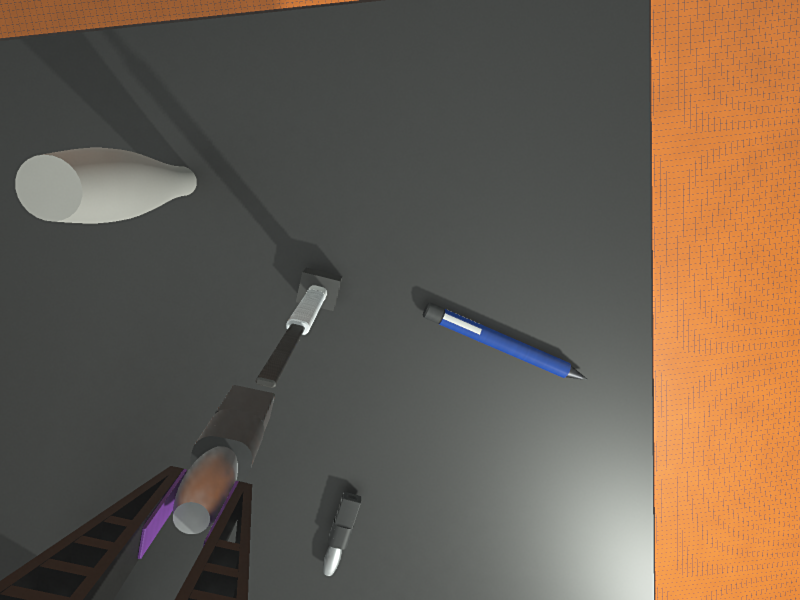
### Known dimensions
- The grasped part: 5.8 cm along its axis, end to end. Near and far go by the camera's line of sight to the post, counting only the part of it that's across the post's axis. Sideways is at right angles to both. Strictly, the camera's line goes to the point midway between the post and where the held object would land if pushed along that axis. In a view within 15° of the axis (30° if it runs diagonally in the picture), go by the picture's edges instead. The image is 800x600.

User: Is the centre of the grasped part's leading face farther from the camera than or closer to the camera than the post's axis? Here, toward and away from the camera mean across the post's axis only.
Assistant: Closer
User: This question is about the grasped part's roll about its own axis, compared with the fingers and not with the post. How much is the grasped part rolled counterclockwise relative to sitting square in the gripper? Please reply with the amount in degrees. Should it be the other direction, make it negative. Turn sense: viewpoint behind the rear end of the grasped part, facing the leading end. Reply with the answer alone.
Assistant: 0
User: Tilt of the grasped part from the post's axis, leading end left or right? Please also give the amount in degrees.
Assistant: 1° left
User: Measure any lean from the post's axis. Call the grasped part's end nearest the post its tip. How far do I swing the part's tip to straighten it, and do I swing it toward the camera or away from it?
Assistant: 3°, toward the camera
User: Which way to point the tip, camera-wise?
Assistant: Toward the camera.
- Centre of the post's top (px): (265, 383)
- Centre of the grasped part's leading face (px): (251, 401)
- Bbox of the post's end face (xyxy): [256, 379, 273, 386]
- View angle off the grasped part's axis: 24°
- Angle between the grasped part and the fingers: 5°
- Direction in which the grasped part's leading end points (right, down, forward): [-0.07, -0.19, 0.98]
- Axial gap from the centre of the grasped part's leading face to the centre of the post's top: 23.6 mm
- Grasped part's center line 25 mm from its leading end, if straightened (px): (227, 442)
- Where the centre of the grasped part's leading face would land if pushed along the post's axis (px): (268, 373)
